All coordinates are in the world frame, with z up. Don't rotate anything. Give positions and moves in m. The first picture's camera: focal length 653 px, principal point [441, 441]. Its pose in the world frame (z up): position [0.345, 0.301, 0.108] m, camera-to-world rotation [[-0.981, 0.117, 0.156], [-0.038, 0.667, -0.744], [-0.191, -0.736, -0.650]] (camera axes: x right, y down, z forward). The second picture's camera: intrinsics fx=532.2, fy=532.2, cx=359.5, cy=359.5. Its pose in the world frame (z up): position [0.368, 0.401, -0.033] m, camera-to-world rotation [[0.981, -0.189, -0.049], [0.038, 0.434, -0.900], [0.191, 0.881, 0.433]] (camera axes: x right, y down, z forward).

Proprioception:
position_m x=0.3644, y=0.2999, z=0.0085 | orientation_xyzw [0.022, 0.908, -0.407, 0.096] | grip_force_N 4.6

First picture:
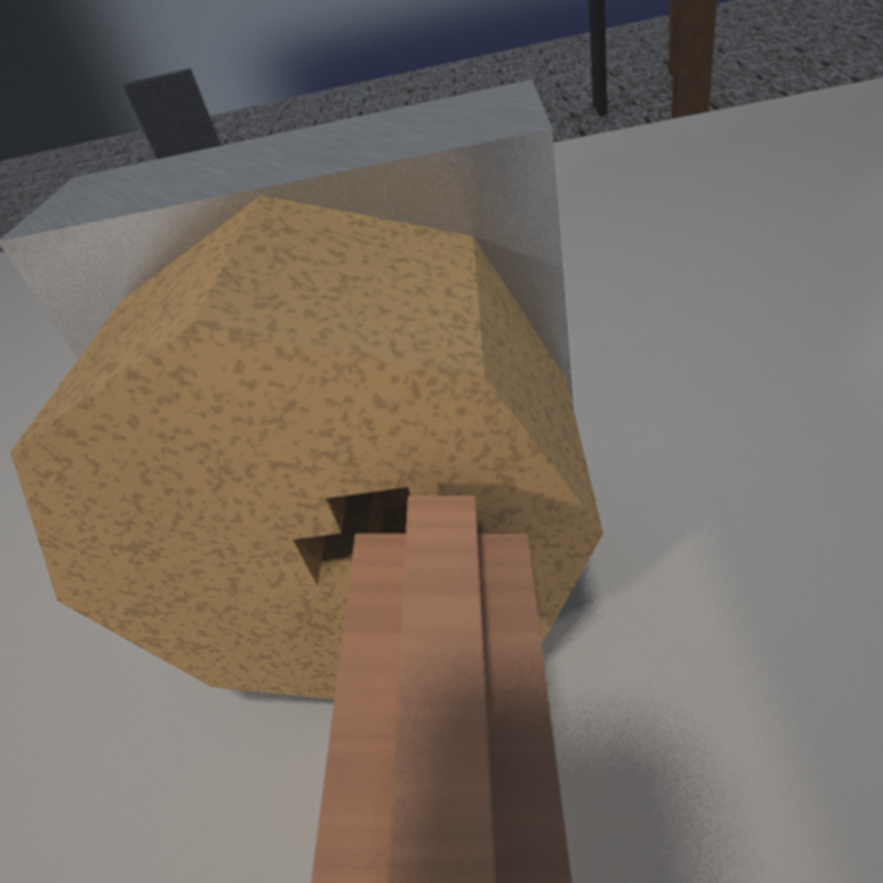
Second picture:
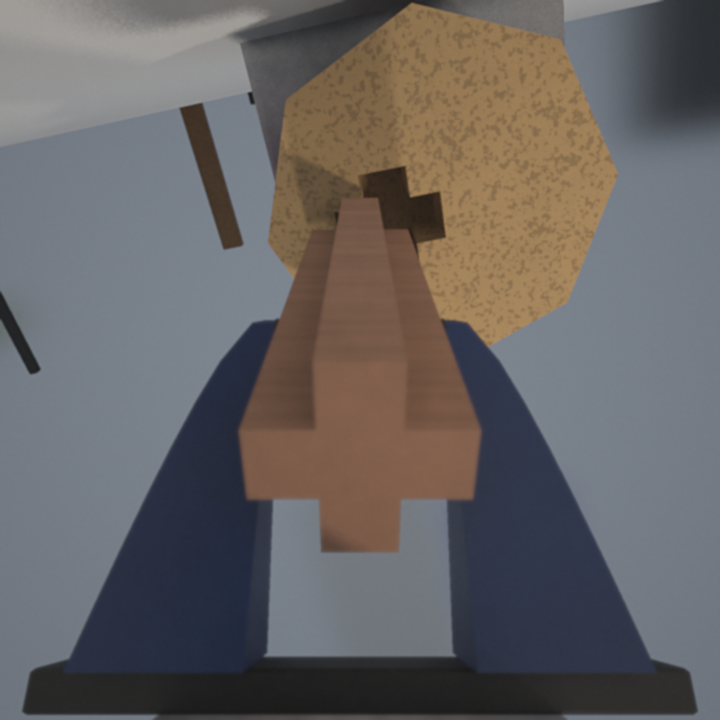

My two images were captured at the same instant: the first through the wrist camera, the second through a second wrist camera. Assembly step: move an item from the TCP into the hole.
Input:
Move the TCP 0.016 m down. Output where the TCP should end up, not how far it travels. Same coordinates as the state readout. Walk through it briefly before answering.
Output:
Now at x=0.3644, y=0.2999, z=0.0085
Move by x=0.0000, y=0.0000, z=-0.0160
x: 0.3644 + 0.0000 = 0.3644
y: 0.2999 + 0.0000 = 0.2999
z: 0.0085 - 0.0160 = -0.0075
Answer: x=0.3644, y=0.2999, z=-0.0075
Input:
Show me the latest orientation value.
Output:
[0.022, 0.908, -0.407, 0.096]
